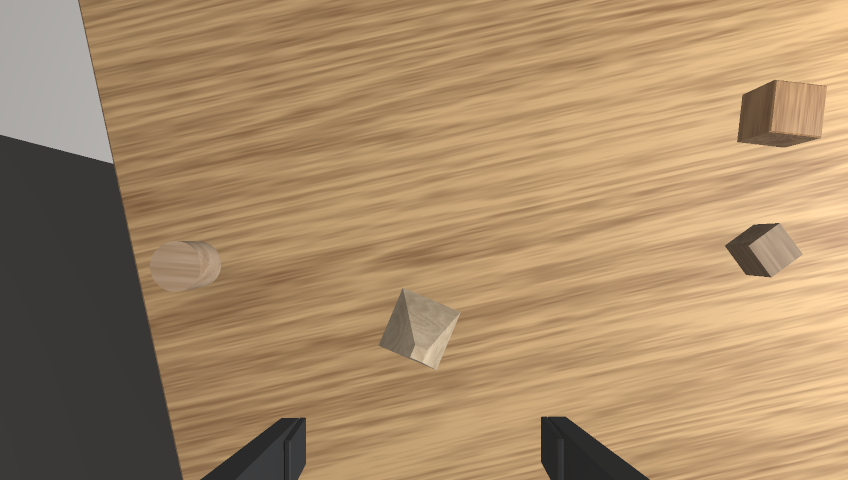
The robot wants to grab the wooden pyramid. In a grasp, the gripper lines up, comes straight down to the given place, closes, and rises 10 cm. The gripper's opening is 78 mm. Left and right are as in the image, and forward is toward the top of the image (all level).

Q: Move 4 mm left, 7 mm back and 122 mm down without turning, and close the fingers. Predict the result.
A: It slips out as the fingers close.
